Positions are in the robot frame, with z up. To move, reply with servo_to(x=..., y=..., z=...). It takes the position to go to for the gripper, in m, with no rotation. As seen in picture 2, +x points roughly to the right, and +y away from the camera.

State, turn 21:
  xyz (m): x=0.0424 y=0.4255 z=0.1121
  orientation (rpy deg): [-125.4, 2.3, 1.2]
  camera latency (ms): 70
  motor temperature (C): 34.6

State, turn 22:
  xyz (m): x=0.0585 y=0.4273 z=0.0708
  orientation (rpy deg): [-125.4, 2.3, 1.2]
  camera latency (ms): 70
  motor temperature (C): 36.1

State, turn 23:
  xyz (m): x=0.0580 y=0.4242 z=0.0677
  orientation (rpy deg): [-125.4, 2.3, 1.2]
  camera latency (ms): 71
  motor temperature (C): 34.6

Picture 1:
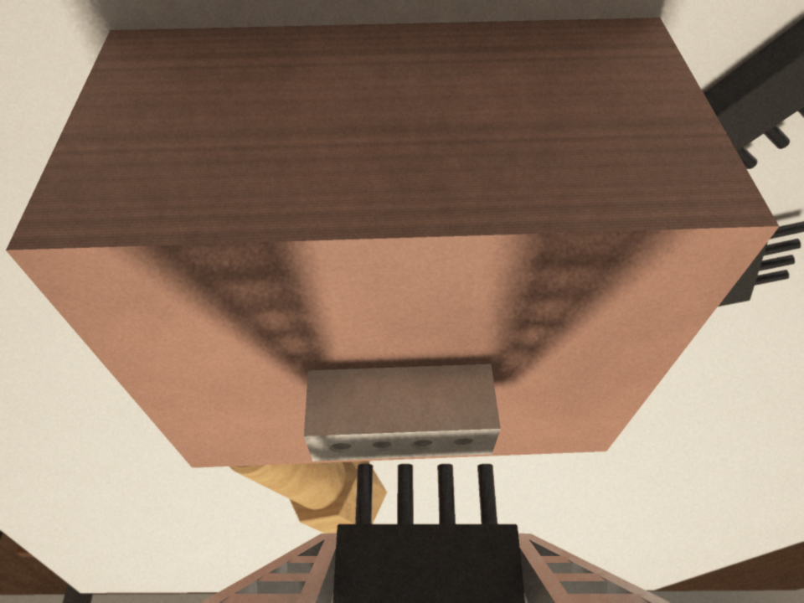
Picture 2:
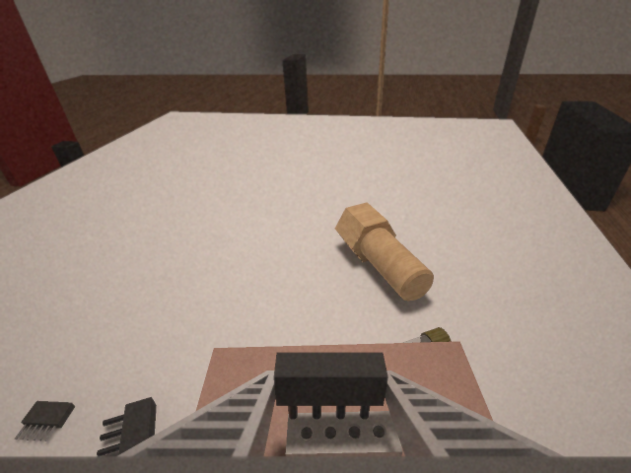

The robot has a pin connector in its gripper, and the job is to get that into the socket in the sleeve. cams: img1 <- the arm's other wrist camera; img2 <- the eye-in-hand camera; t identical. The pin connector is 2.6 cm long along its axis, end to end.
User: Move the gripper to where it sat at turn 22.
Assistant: servo_to(x=0.0585, y=0.4273, z=0.0708)
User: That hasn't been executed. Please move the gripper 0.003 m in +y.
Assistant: servo_to(x=0.0580, y=0.4272, z=0.0677)
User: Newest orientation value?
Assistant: [-125.4, 2.3, 1.2]
